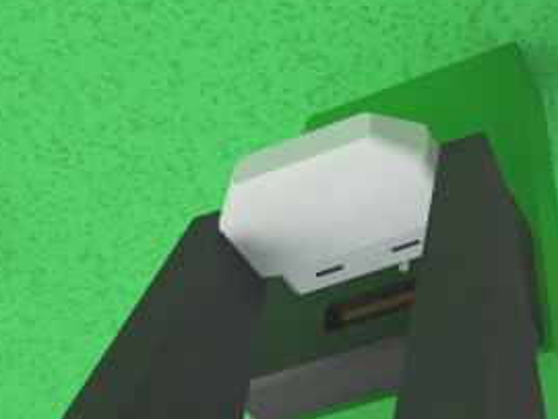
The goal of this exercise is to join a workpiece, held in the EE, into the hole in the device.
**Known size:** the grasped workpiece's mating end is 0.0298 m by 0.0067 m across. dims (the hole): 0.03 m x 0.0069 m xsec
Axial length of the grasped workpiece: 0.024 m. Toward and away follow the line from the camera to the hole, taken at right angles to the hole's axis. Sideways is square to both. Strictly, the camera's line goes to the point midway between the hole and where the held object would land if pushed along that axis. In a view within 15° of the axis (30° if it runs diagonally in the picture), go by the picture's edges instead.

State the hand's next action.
It's lined up and straight, so slide it straight in.
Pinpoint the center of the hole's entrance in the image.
(404, 294)
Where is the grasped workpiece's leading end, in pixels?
(377, 256)
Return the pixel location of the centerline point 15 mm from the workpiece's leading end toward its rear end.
(331, 191)
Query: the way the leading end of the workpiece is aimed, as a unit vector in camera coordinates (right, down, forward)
[0.38, 0.67, 0.63]
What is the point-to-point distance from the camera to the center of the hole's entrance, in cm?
15.5 cm
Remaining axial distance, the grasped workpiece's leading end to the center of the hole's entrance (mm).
9.8 mm
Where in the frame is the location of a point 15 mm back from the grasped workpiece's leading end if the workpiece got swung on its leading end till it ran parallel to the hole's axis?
(331, 191)
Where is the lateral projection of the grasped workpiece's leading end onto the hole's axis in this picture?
(377, 256)
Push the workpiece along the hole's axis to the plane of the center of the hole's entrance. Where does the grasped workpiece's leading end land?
(404, 294)
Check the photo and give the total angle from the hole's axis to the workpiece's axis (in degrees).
0
